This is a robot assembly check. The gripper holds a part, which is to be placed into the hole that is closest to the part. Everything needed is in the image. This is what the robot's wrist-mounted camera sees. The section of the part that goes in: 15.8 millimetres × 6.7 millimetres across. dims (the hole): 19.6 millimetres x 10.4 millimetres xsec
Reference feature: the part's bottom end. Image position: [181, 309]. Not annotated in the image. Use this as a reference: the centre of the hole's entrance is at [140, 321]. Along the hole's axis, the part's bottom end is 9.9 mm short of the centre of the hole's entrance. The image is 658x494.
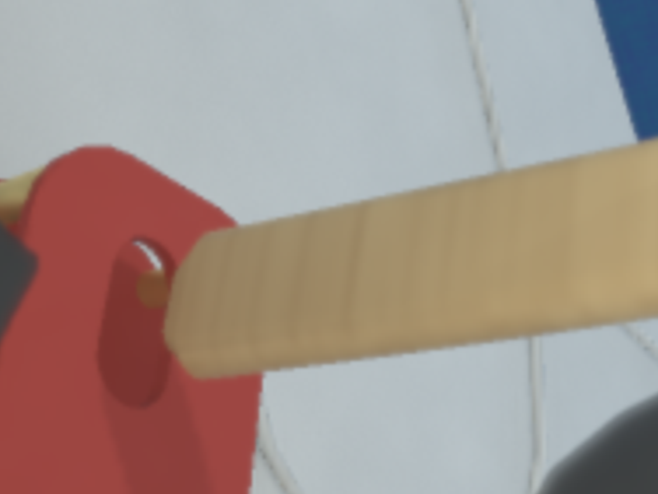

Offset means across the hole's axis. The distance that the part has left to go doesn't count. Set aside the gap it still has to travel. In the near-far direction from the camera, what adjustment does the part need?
Move it farther from the camera.
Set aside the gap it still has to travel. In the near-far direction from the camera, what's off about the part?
It's too near the camera.
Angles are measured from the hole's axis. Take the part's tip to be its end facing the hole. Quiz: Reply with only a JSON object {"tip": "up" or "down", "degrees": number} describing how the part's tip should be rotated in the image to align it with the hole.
{"tip": "down", "degrees": 2}
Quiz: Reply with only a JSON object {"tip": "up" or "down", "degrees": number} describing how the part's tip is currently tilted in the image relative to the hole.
{"tip": "up", "degrees": 2}
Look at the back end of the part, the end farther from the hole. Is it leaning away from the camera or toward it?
Away
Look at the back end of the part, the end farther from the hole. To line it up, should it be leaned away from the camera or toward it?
Toward it
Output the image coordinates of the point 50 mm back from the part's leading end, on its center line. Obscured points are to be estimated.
[592, 238]
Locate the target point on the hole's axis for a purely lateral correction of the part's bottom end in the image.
[196, 309]
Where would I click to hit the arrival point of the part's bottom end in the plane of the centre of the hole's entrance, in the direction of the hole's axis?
[125, 321]
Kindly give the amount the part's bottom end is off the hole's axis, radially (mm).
2.1 mm
